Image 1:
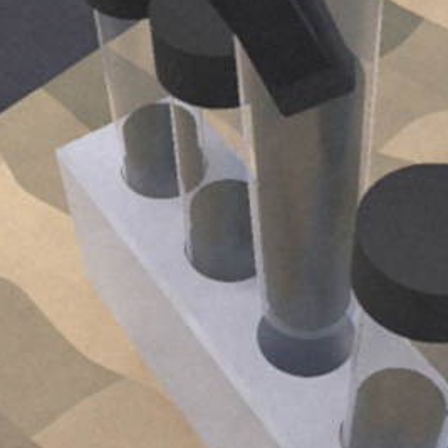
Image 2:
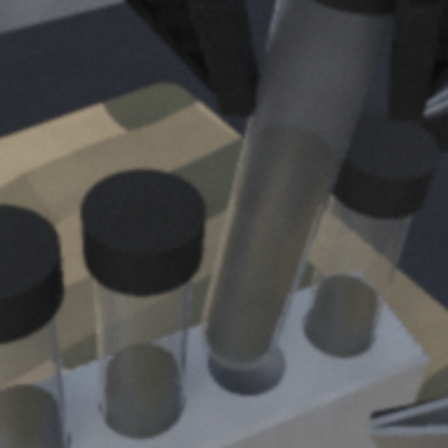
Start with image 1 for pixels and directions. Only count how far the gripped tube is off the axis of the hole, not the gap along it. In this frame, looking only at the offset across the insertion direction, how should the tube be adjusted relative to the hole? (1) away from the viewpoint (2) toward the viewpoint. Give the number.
2
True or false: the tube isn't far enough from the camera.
False
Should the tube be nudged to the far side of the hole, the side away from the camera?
No
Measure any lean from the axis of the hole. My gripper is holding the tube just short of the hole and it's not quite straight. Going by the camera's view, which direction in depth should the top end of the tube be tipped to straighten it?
Away from the camera
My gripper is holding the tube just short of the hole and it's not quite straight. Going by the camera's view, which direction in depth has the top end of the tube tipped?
Toward the camera
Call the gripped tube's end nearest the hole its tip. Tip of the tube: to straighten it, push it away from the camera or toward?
Toward
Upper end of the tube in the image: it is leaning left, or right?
left
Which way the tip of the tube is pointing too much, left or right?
It points too much to the right.
